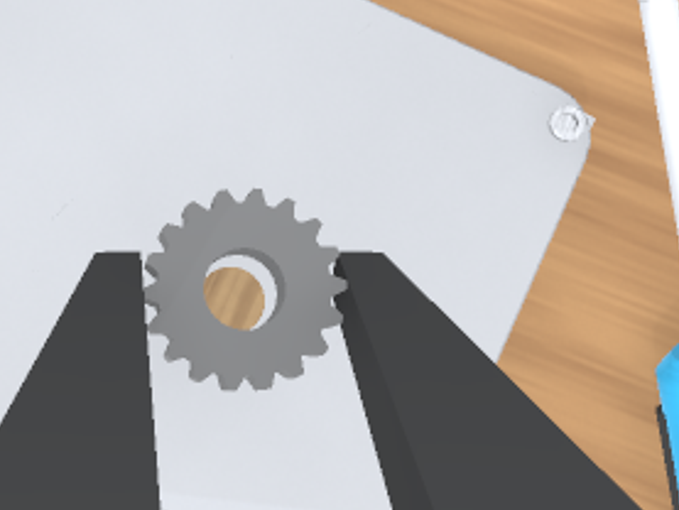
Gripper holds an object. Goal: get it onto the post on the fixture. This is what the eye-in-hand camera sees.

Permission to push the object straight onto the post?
Yes. It's lined up and straight, so slide it straight on.
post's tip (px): x=230, y=300
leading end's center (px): x=237, y=294
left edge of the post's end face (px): x=196, y=300
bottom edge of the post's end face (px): x=231, y=334
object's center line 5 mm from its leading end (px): x=241, y=291
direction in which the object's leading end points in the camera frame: [0.00, 0.12, 0.99]
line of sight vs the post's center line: 6°
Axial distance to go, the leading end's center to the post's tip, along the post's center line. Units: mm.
Can't tell exactly from nearly end-on: roughly 6 to 27 mm. A look from the side would help.
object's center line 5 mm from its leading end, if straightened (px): x=241, y=290
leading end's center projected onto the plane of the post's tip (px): x=228, y=300
